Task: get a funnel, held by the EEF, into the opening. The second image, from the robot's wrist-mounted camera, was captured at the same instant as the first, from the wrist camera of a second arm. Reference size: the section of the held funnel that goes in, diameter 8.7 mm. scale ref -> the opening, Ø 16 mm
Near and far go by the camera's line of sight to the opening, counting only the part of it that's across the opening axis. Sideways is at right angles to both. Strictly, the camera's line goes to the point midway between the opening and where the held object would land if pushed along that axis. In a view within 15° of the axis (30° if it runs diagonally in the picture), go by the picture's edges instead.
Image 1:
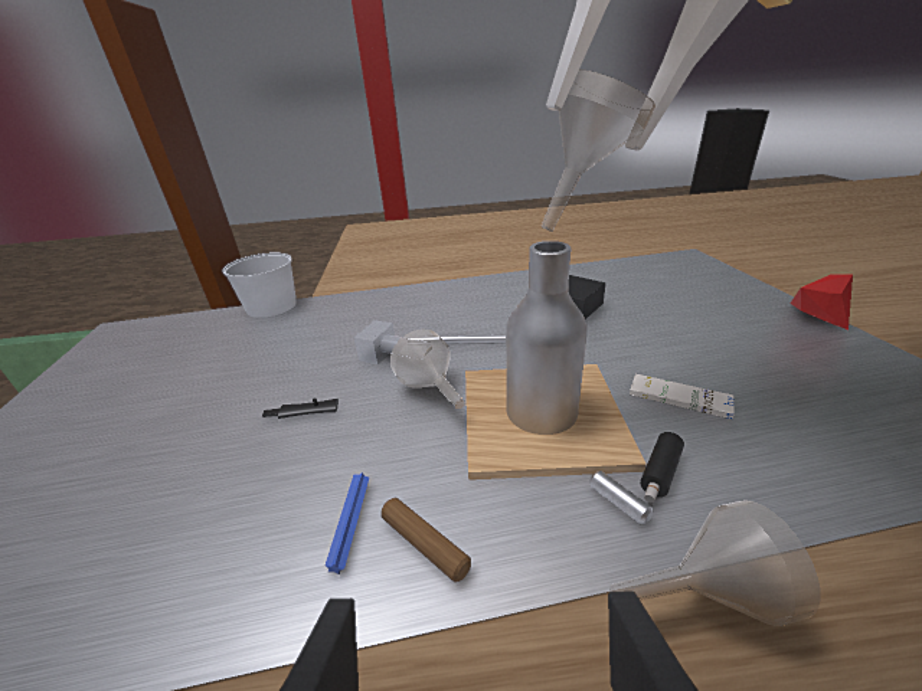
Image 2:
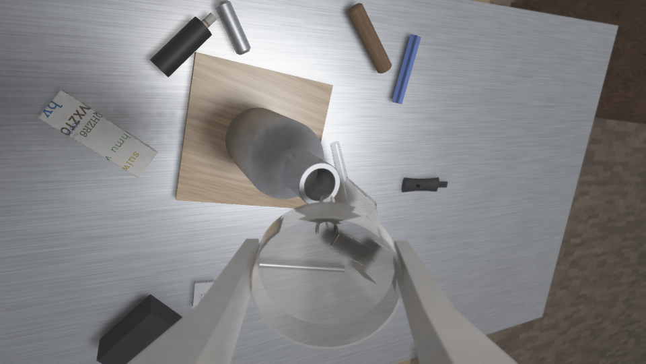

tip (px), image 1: (546, 229)
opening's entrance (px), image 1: (550, 247)
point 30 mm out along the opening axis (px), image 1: (553, 186)
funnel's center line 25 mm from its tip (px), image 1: (568, 181)
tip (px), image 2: (327, 201)
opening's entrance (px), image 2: (320, 184)
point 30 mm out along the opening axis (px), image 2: (350, 206)
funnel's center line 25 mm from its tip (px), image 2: (326, 224)
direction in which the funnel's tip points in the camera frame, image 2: [0.01, -0.32, 0.95]
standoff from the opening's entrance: 8 mm
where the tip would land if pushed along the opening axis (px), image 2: (319, 195)
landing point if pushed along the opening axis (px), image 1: (546, 244)
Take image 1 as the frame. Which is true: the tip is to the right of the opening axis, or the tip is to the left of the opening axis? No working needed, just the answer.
left
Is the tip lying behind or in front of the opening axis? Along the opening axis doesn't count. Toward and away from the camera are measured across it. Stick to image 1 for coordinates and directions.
behind
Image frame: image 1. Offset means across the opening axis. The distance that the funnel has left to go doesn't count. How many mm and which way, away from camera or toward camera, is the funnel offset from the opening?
5 mm away from the camera.
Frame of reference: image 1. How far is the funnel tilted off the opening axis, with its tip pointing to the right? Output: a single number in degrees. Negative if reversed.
-23
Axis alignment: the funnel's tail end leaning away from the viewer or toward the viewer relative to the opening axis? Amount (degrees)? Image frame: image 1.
11° away
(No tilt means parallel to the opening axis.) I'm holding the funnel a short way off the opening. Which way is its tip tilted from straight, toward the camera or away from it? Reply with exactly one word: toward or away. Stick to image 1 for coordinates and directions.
toward
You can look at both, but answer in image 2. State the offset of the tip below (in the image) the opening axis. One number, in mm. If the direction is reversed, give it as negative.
4
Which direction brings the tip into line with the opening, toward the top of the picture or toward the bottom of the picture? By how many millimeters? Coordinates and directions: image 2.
4 mm up
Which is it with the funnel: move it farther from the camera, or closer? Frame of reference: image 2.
Move it closer to the camera, 3 mm.
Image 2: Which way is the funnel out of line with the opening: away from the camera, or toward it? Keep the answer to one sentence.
It is out of line away from the camera.
